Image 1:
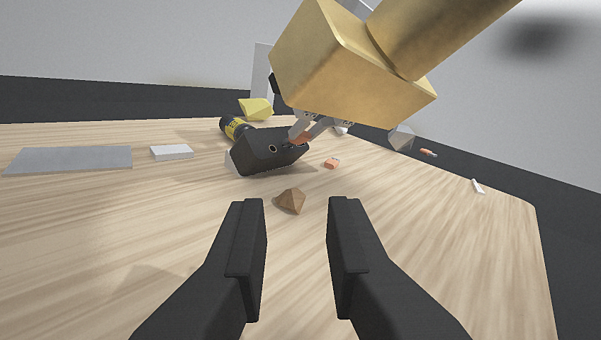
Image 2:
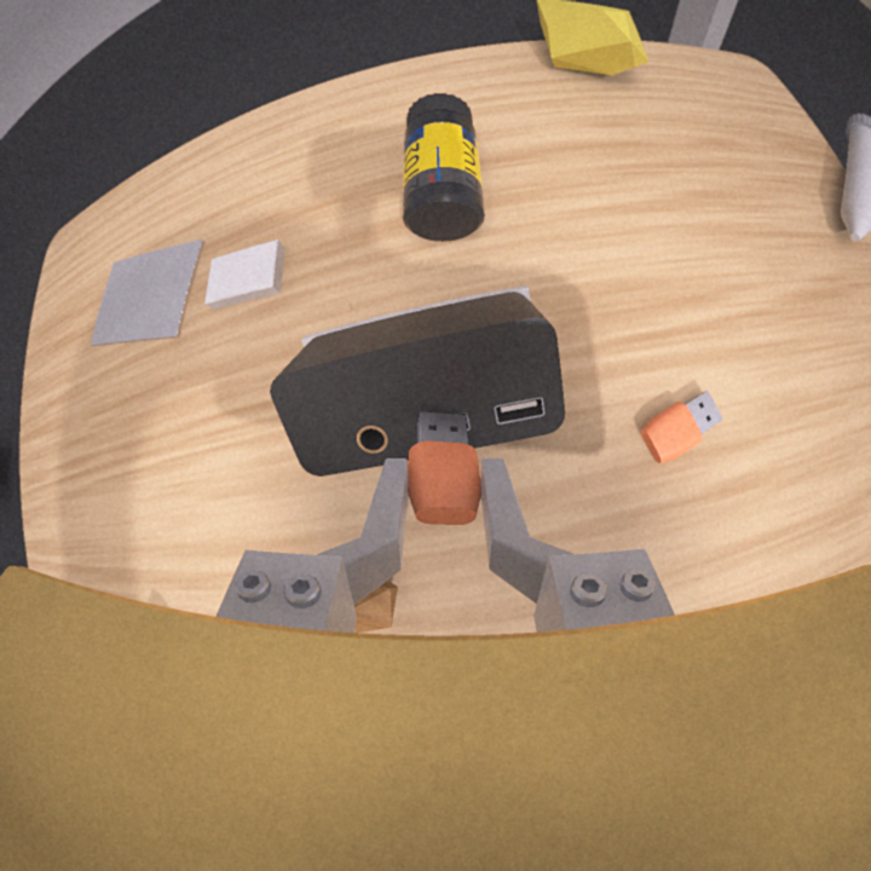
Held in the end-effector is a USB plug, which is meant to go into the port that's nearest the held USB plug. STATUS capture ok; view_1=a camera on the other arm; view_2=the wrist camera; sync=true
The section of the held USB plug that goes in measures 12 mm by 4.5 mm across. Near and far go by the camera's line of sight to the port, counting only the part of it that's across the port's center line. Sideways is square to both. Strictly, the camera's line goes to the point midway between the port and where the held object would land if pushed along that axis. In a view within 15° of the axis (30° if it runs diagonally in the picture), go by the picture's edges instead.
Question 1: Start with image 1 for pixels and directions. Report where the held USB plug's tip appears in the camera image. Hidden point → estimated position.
[286, 143]
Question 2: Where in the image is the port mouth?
[287, 146]
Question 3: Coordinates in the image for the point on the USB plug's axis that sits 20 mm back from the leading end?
[299, 137]
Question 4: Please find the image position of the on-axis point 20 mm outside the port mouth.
[298, 135]
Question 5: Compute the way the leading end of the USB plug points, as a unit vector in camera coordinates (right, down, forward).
[-0.68, 0.20, 0.71]
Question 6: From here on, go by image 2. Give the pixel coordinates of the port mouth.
[444, 425]
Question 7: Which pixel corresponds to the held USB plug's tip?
[441, 418]
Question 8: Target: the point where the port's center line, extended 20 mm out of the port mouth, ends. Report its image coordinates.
[444, 467]
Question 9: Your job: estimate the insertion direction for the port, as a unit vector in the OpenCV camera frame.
[0.00, -0.49, 0.87]
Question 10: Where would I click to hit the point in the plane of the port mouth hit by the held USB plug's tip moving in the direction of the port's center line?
[441, 417]
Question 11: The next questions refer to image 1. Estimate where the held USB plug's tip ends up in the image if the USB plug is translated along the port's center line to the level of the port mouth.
[286, 144]
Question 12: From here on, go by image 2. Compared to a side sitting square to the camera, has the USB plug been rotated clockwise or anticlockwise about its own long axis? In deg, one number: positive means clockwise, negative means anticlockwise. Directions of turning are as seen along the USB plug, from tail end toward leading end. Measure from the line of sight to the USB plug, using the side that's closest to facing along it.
9
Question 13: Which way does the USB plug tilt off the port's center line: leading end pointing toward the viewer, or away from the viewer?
Toward
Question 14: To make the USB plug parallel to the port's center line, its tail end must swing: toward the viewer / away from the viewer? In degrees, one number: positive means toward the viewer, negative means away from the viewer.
17
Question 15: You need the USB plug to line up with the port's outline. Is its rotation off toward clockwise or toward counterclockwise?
It's off toward clockwise.
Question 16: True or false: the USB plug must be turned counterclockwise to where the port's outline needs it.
True
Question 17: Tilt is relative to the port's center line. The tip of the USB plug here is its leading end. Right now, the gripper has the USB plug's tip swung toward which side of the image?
Left
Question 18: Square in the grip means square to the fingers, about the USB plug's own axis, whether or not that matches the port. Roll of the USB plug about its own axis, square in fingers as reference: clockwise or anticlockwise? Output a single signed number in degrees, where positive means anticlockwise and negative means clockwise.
-8
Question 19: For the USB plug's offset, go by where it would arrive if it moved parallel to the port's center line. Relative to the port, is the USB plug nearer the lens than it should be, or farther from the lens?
Nearer
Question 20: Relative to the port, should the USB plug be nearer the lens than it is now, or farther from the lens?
Farther
